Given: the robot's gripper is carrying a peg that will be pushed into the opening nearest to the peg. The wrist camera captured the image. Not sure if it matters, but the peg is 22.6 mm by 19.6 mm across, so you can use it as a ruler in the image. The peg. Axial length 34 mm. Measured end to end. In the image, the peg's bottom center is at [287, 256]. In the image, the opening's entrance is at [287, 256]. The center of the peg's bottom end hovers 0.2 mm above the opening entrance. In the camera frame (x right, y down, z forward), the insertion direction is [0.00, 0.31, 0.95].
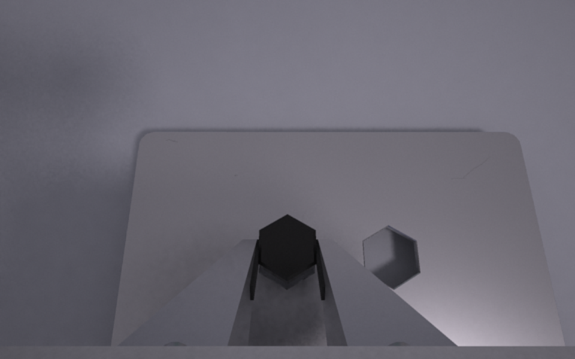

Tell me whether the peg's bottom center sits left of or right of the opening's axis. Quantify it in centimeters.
Right, 0.02 cm
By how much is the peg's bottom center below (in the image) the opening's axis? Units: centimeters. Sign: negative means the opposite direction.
0.00
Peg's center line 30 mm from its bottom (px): [287, 247]
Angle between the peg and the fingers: 37.7°
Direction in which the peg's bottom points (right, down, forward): [0.00, 0.31, 0.95]
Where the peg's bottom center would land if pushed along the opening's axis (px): [287, 256]
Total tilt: 0.2°
